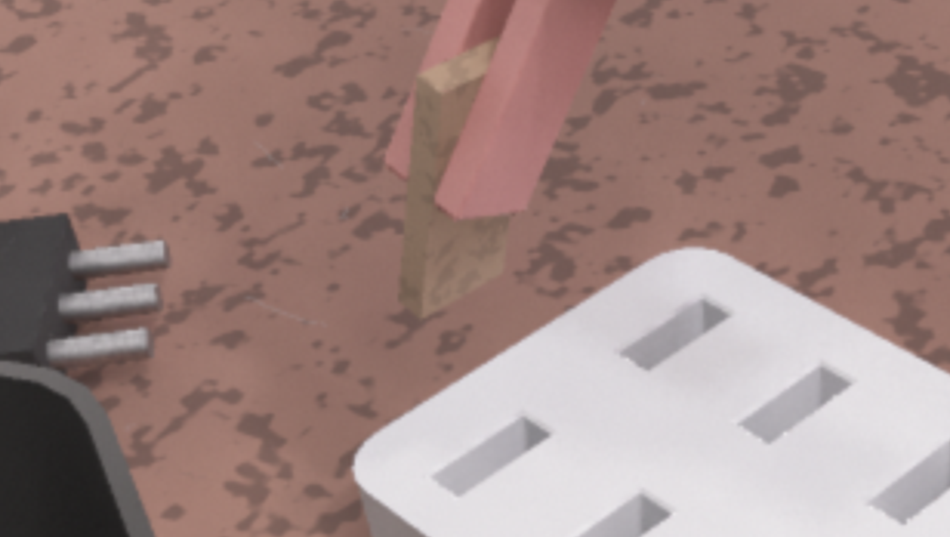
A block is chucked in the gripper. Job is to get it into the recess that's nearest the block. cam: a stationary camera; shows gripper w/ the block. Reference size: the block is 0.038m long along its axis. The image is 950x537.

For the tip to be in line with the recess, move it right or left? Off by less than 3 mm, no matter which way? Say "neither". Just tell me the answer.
neither
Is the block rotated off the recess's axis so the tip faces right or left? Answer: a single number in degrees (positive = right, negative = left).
-13
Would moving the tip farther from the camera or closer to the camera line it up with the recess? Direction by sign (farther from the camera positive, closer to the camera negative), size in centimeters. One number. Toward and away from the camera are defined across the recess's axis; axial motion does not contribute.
-0.69
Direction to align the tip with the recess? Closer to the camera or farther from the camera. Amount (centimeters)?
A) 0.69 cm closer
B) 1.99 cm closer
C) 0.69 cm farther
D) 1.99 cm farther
A
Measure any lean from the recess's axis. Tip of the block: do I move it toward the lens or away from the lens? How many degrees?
Toward the lens, 9°
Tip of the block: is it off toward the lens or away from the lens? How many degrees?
Away from the lens, 9°
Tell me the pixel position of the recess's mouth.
[490, 452]
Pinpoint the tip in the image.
[450, 288]
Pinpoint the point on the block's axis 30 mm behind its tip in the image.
[469, 112]
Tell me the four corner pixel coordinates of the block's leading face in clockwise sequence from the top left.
[397, 302], [480, 256], [502, 274], [420, 321]
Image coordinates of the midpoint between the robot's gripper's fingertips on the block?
[452, 192]
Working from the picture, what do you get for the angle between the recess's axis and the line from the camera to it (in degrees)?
50°
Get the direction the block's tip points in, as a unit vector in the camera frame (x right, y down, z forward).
[-0.18, 0.69, 0.70]
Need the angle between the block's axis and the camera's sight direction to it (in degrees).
47°
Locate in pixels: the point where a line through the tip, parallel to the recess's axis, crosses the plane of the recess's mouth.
[480, 422]
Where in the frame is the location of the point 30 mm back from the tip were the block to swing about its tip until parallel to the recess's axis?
[408, 95]
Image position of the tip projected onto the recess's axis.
[461, 317]
